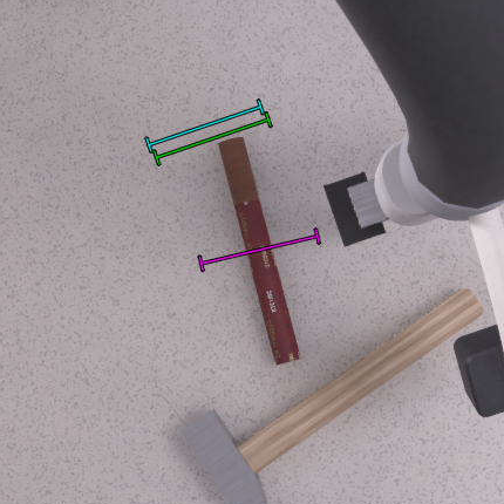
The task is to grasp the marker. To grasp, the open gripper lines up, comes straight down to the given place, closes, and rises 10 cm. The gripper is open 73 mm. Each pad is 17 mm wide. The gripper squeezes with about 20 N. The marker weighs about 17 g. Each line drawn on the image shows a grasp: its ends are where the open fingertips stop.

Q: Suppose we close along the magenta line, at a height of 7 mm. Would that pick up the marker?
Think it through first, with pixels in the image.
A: Open fingertips: (201, 263) and (317, 236)
Way in: clear.
The fingers overlap it by 10 mm from their tips.
Width at the pads: 15 mm
Once gripped, the pads press on it head-on.
Weight: about 17 g
Center of mass: (259, 250), 0 mm horizontally from the middle of where it's gripped
The pads can hold that.
Answer: Yes.
